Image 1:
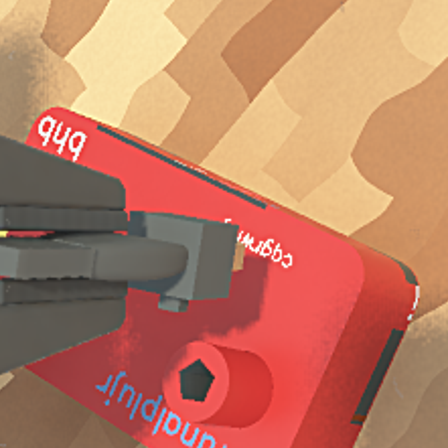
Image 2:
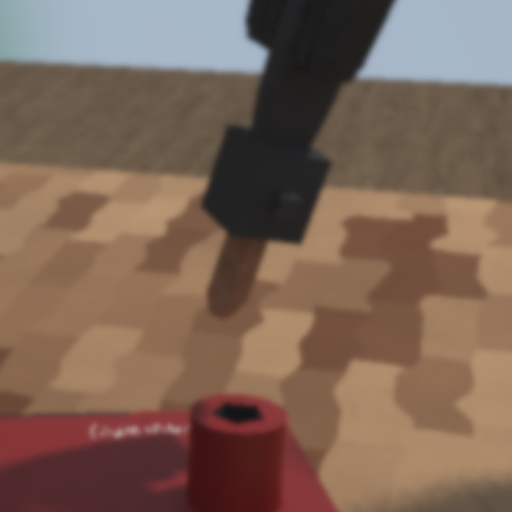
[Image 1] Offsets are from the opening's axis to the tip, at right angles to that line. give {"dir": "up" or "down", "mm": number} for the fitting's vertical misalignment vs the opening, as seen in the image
{"dir": "up", "mm": 16}
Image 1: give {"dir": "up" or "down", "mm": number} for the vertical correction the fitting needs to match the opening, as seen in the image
{"dir": "down", "mm": 16}
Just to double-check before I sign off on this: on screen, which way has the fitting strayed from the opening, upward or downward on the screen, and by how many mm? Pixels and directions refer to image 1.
Upward, 16 mm
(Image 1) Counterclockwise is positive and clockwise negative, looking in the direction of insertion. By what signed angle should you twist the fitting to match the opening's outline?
-13.6°
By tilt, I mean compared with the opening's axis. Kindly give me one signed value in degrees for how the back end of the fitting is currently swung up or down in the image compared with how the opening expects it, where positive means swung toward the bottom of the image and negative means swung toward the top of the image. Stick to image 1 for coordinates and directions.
+7.7°
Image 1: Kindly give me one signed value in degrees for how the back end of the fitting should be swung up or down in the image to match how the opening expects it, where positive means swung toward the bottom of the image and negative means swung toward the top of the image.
-7.7°
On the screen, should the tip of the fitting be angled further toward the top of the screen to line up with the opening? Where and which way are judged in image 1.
No
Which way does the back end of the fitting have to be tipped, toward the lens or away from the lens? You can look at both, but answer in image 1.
Away from the lens
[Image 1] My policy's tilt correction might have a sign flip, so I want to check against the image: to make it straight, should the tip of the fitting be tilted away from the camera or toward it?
The tip should be tilted toward the camera.
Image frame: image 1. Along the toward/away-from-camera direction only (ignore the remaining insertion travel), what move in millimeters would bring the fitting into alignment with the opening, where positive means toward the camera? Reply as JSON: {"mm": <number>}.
{"mm": -5}
